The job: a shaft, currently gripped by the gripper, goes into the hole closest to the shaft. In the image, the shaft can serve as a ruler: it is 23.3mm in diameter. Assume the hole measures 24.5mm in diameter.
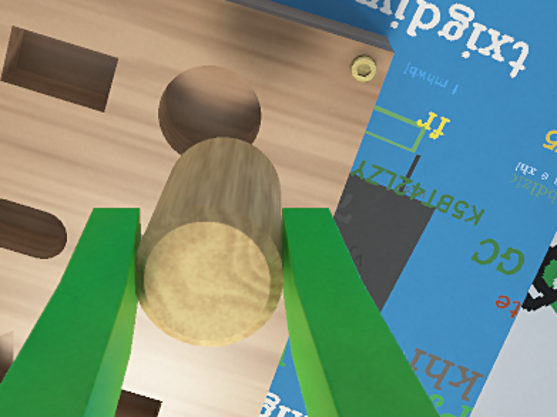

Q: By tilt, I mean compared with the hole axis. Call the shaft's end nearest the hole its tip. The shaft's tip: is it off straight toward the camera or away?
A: Away, by 6°.

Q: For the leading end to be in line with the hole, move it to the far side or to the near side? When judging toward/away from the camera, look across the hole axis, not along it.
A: Near side

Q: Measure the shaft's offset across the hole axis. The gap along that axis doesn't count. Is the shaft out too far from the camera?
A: Yes
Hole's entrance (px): [209, 115]
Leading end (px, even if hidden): [224, 190]
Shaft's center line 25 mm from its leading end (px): [217, 227]
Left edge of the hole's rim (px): [159, 103]
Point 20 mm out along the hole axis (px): [201, 142]
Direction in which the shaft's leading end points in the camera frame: [0.07, -0.24, 0.97]
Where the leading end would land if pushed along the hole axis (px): [233, 142]
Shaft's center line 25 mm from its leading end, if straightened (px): [214, 240]
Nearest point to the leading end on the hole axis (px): [196, 159]
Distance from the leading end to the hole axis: 9 mm
